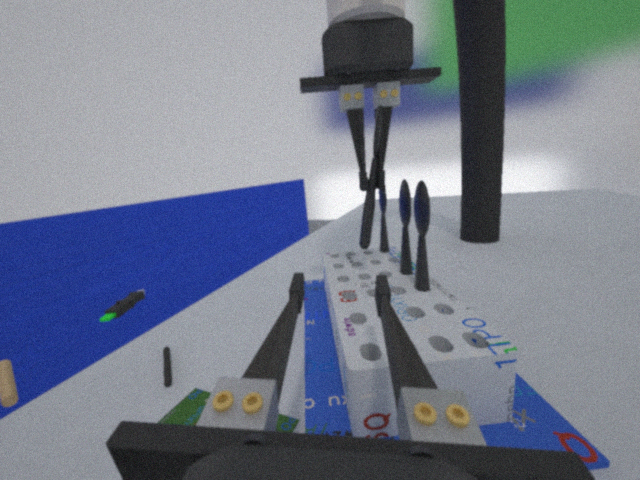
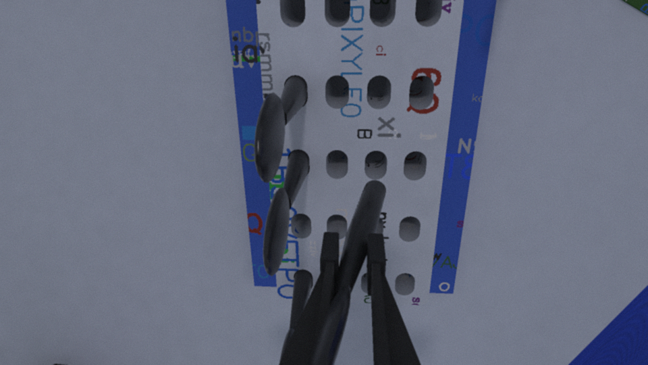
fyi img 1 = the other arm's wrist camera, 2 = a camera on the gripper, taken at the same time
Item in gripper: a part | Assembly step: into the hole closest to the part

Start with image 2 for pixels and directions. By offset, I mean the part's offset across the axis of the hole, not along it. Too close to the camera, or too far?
Too far.
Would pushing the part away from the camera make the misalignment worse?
Yes
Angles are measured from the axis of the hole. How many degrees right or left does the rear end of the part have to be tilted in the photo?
9° right.
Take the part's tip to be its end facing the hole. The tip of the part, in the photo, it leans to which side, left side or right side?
right
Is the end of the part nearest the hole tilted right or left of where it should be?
right
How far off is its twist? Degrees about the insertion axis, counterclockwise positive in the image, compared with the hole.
-19
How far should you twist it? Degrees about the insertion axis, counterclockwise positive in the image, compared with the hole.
+19
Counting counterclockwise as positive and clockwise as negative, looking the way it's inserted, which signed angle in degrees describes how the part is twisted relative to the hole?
-19°
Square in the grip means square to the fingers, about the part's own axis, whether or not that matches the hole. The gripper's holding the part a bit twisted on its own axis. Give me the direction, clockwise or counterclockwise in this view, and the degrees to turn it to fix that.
Counterclockwise, 19°
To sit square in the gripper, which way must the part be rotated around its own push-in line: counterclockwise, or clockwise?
It must be rotated counterclockwise, by 19 degrees.
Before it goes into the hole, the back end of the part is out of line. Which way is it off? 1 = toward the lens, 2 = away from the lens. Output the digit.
1
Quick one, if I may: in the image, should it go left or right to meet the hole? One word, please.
right
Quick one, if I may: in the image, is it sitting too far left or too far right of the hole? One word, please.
left
